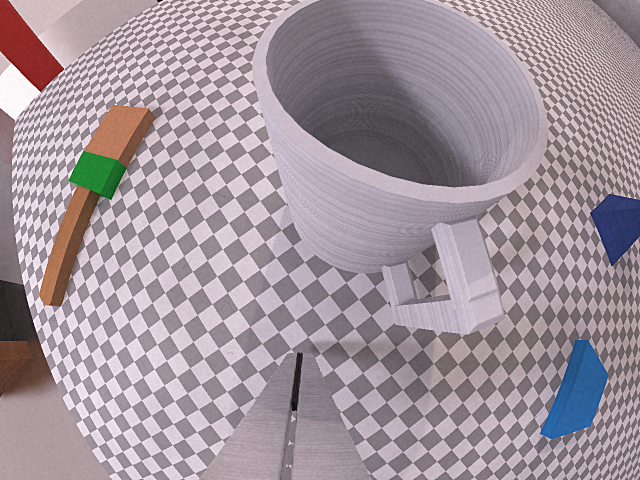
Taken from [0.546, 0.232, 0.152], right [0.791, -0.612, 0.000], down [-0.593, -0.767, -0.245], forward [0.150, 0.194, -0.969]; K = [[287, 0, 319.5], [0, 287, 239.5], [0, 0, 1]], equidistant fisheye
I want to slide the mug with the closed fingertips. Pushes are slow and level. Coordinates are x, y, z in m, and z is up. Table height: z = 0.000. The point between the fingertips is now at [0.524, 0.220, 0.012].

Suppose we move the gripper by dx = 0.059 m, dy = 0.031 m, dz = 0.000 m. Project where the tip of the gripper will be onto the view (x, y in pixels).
[354, 235]

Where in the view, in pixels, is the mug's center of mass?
[382, 173]

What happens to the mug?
It slides along with almost no turn.

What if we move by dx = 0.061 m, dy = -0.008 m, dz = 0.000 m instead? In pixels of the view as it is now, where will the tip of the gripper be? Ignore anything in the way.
[406, 292]

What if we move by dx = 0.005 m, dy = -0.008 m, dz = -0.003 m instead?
[318, 361]
